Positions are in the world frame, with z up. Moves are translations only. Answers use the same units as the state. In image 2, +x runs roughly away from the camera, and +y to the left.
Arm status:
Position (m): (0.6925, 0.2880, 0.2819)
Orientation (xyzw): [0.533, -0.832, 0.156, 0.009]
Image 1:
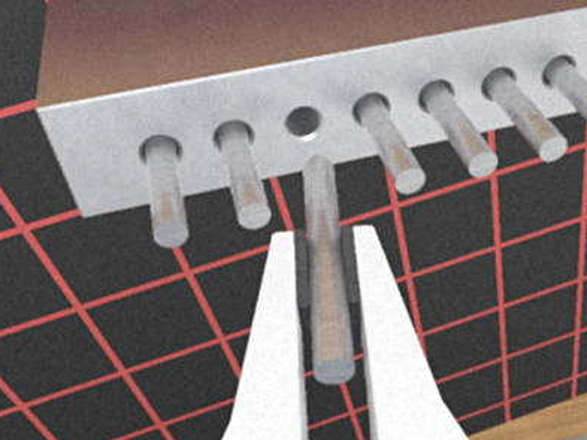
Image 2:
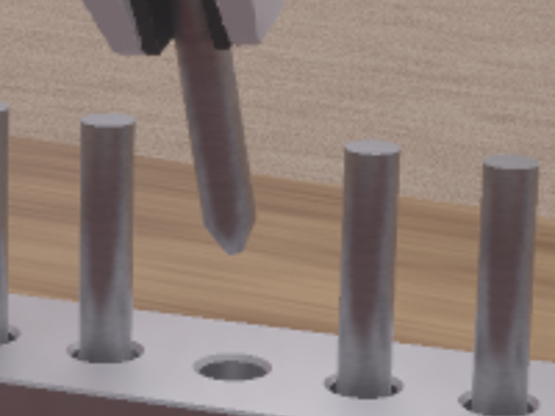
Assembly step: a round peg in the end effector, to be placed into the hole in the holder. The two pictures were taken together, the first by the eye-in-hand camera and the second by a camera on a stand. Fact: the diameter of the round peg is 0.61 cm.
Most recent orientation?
[0.533, -0.832, 0.156, 0.009]
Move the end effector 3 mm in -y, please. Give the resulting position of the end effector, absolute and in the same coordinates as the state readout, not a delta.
(0.6925, 0.2850, 0.2819)
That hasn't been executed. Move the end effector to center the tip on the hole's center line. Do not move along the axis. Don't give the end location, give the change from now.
(0.0000, 0.0000, 0.0000)
